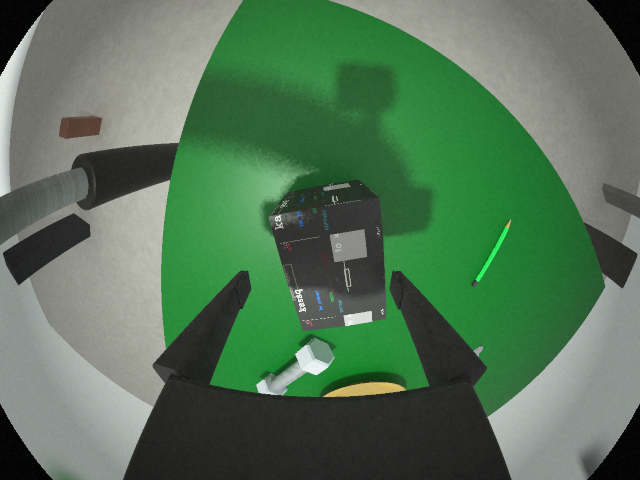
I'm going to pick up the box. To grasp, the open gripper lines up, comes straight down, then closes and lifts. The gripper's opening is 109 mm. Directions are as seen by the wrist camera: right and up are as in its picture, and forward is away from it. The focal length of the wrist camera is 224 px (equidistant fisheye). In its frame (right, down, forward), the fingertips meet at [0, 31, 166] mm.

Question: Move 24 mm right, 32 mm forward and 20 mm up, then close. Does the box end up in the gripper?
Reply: Yes.

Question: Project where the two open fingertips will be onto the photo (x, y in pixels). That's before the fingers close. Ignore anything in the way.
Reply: [286, 252] and [405, 251]

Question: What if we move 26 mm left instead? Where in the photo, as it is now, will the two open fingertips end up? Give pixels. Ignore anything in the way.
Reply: [220, 278] and [357, 281]

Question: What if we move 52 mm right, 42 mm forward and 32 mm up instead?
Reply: [317, 239] and [426, 239]

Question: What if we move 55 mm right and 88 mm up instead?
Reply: [320, 166] and [447, 173]

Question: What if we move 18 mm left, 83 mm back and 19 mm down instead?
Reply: [170, 342] and [404, 356]

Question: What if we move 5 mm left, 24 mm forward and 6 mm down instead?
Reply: [253, 281] and [376, 282]

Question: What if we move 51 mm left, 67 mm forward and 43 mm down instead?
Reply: [227, 304] and [322, 308]

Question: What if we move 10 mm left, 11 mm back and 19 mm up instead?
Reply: [232, 255] and [383, 256]

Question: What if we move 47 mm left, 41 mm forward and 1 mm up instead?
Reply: [218, 269] and [328, 272]
